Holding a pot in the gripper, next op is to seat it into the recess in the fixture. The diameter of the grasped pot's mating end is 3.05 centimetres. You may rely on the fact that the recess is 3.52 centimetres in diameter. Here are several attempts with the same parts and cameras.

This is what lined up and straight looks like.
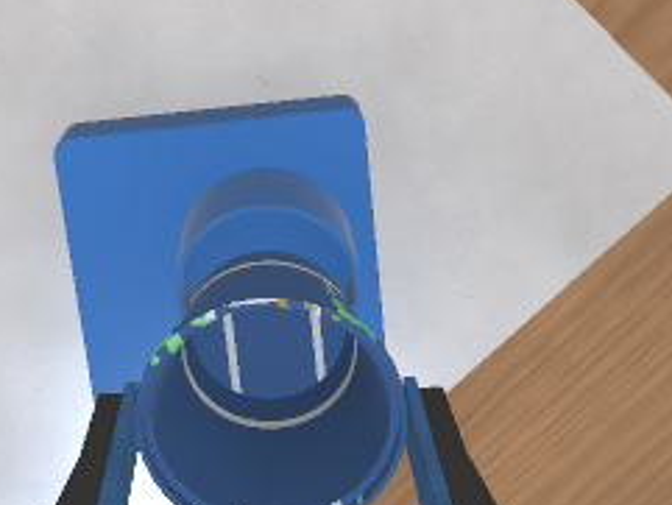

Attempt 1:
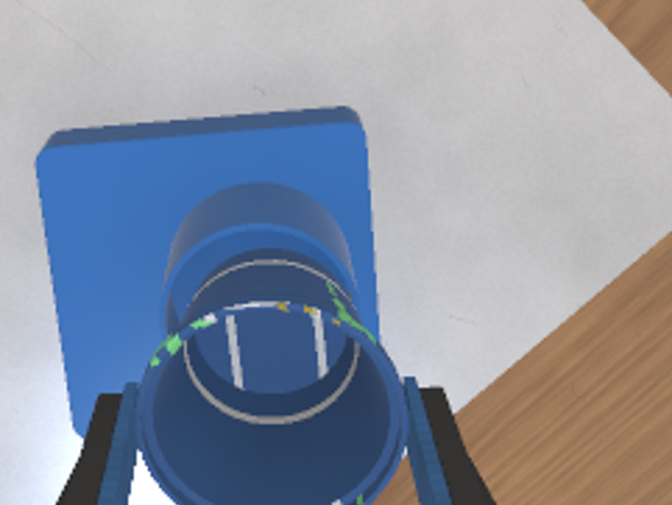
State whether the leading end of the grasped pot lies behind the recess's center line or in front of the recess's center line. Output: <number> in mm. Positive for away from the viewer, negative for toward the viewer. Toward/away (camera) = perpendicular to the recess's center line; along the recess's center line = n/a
0.6
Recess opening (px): [259, 317]
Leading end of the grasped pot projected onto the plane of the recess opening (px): [270, 320]
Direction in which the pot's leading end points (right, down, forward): [0.02, -0.23, 0.97]

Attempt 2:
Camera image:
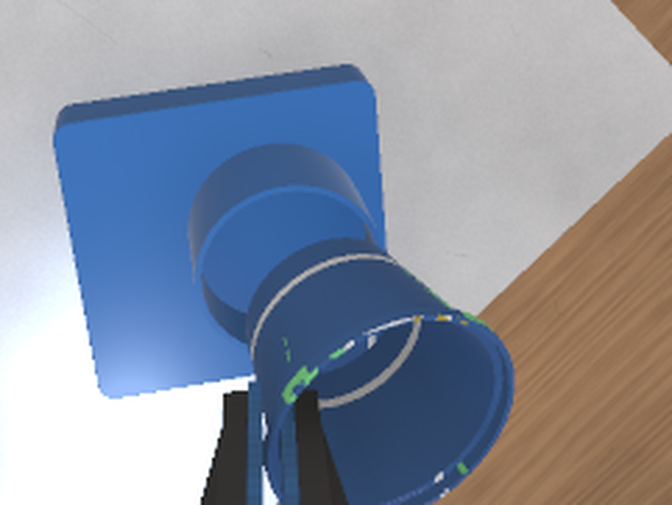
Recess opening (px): [291, 273]
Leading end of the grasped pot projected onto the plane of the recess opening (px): [311, 271]
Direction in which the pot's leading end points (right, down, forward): [-0.32, -0.37, 0.87]

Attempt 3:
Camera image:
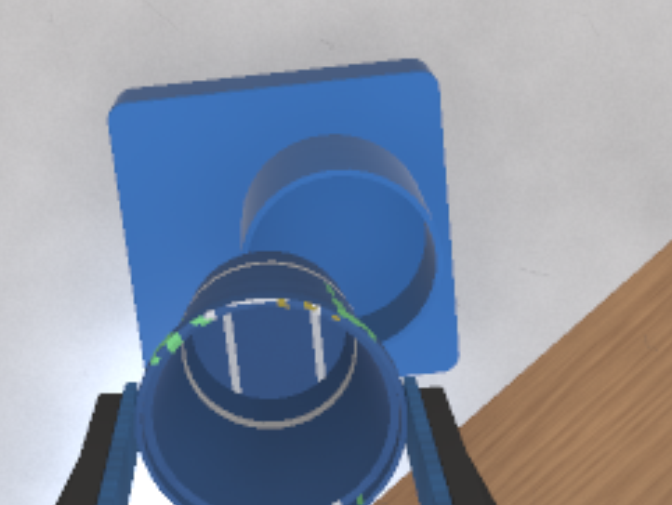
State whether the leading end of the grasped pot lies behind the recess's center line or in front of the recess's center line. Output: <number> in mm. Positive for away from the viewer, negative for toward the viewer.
9.6
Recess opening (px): [341, 265]
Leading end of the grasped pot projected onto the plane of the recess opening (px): [268, 319]
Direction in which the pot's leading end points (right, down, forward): [0.01, -0.20, 0.98]

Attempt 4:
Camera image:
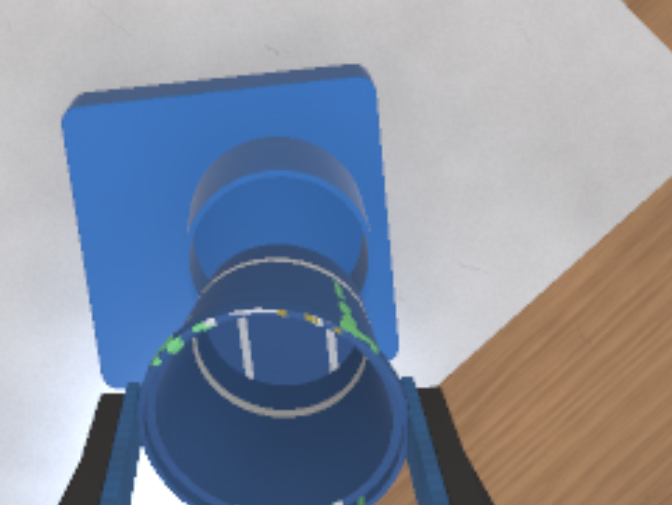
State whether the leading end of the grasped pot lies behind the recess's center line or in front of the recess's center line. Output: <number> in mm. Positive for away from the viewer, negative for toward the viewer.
5.3
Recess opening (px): [279, 260]
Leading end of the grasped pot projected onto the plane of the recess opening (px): [280, 285]
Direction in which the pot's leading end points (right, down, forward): [0.09, -0.29, 0.95]

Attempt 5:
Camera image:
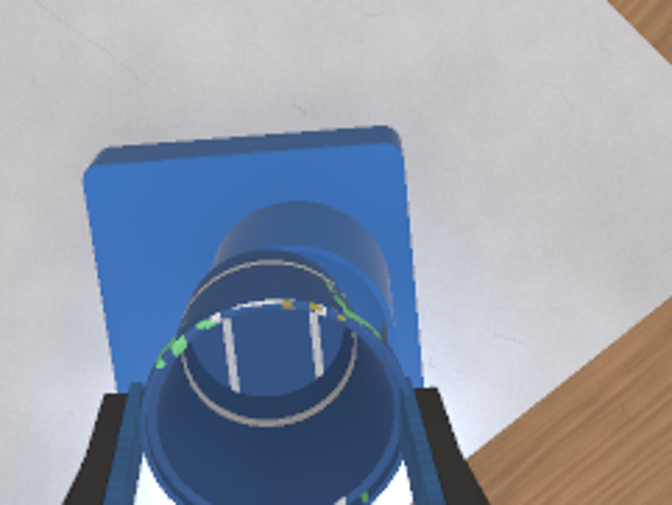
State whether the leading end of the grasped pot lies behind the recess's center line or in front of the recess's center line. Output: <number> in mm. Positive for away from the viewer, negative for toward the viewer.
-4.0
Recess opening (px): [295, 336]
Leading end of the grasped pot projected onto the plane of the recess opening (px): [268, 313]
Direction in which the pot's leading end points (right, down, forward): [-0.04, -0.22, 0.98]

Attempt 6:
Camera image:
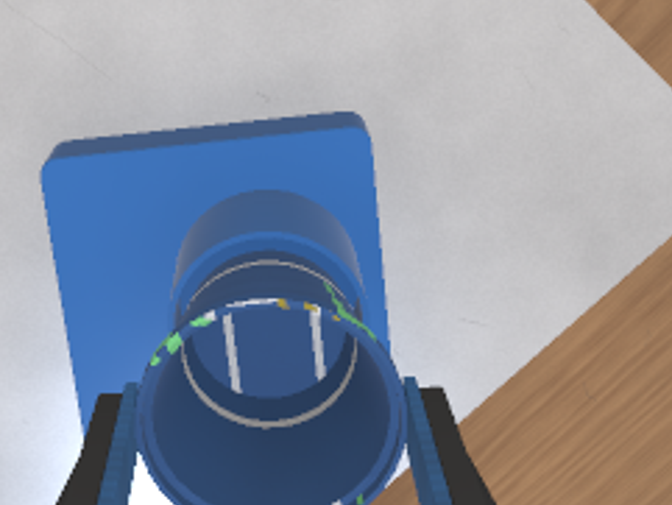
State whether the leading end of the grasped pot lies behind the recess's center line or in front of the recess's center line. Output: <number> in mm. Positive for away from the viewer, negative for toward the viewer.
-0.1
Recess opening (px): [268, 325]
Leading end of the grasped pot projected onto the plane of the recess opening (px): [268, 325]
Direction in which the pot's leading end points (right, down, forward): [0.00, -0.21, 0.98]

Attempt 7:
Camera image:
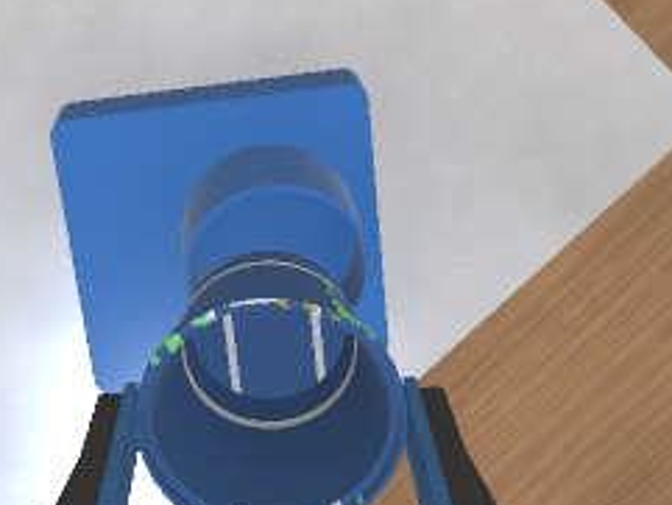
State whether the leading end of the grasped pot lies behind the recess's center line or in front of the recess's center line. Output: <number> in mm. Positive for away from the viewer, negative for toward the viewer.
3.7
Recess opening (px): [277, 272]
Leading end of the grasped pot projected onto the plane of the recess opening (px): [263, 291]
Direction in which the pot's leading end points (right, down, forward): [0.01, -0.20, 0.98]
